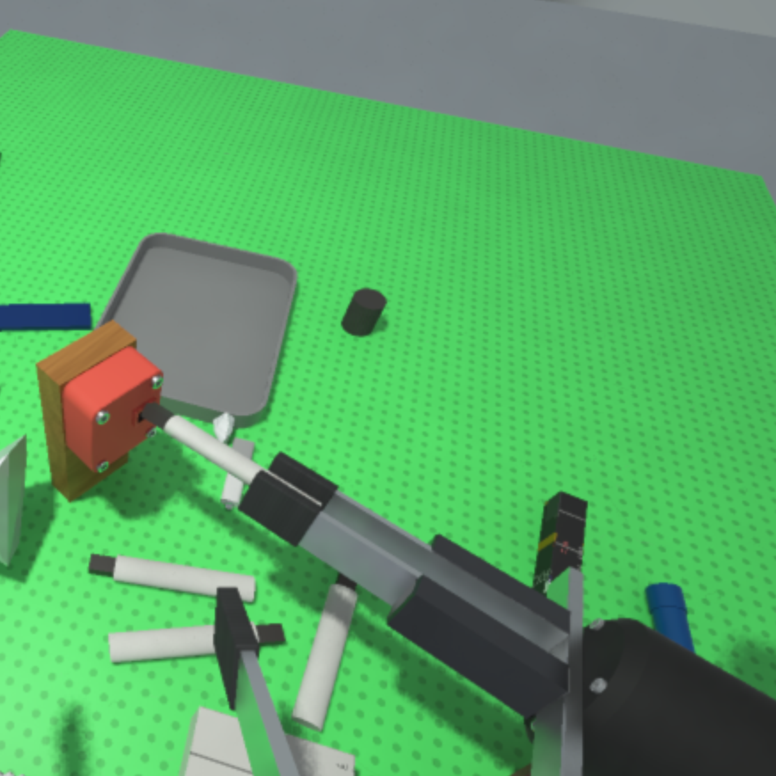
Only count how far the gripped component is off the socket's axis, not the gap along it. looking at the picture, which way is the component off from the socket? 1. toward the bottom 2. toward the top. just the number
2
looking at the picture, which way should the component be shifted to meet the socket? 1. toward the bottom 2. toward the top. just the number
1
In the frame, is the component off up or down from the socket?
up
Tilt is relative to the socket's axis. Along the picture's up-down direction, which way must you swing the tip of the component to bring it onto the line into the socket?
Upward
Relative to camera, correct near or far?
Far
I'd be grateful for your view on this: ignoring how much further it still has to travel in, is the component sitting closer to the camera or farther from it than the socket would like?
closer
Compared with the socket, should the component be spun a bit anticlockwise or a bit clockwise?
anticlockwise
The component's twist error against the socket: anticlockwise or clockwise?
The twist error is clockwise.
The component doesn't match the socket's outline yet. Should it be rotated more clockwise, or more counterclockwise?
It should be rotated more counterclockwise.
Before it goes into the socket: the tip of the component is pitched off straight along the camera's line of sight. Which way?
Toward the lens
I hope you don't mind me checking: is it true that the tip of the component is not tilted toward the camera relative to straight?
No
